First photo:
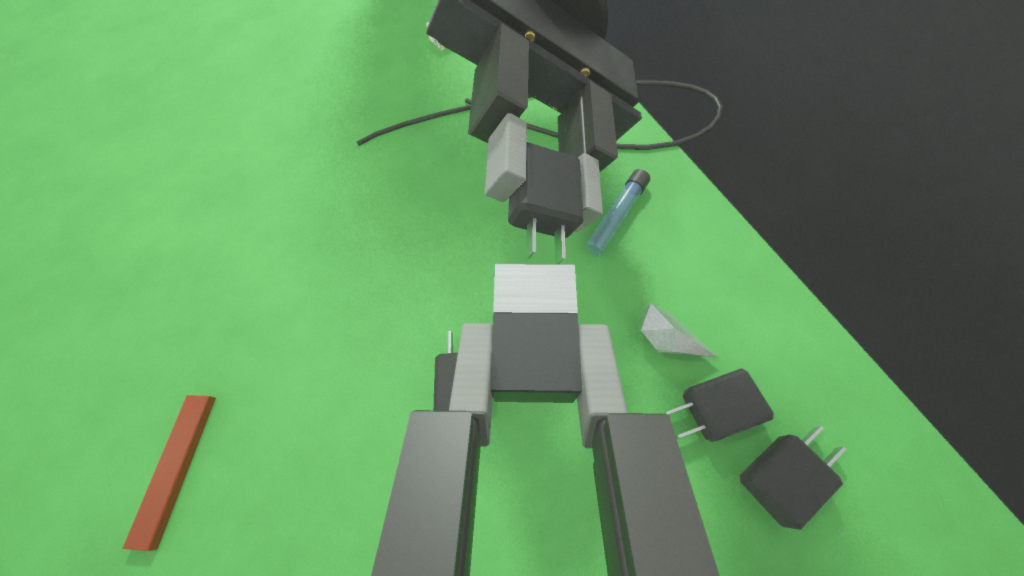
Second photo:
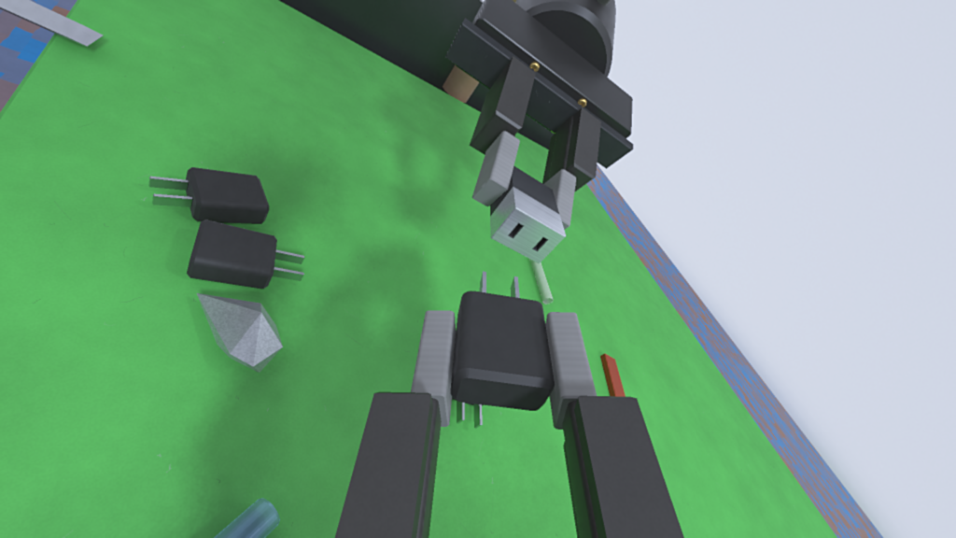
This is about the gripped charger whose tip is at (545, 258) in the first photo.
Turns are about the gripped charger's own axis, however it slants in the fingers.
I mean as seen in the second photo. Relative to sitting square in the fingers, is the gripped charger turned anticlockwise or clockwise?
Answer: clockwise

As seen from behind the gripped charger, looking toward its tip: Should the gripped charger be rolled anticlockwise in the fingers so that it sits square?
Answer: yes

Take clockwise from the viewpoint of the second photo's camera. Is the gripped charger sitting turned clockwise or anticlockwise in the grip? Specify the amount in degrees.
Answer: clockwise, 11.2 degrees

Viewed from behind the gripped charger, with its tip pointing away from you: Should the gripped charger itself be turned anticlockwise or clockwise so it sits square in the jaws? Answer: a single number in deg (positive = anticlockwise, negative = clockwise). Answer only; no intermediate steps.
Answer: 11.2
